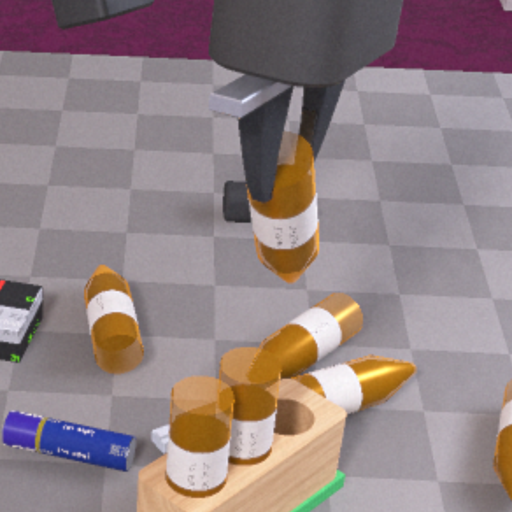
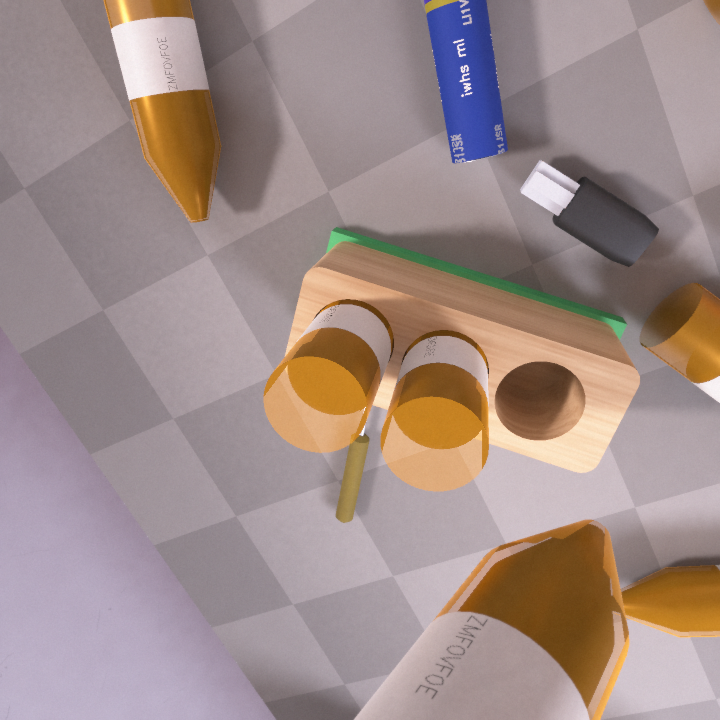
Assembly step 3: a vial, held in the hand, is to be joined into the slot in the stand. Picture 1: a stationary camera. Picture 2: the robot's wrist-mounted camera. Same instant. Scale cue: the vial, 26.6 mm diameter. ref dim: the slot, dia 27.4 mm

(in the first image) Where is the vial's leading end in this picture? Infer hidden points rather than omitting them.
[290, 276]
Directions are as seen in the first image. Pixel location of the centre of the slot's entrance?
[285, 416]
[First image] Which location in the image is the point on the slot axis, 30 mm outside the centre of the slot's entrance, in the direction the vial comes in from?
[292, 366]
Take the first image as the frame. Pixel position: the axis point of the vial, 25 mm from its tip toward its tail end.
[287, 245]
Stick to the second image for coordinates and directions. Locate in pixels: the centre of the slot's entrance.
[539, 402]
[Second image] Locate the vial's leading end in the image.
[593, 534]
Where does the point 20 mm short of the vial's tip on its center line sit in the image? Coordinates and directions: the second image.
[555, 597]
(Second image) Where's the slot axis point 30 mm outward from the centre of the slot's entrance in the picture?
[548, 451]
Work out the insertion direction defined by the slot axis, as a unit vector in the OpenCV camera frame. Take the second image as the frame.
[0.17, -0.38, 0.91]
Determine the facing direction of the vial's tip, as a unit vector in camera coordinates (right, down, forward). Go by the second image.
[0.60, -0.34, 0.73]
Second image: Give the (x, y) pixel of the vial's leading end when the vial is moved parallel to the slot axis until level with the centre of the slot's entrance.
[554, 381]
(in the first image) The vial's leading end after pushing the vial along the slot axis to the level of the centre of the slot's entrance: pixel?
[274, 407]
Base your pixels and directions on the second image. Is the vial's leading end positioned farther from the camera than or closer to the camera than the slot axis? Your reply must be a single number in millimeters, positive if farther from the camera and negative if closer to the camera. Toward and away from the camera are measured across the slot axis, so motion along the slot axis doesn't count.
-6
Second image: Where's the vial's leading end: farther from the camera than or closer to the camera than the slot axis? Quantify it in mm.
6 mm closer
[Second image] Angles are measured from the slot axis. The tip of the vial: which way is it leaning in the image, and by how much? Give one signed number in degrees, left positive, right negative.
-26°
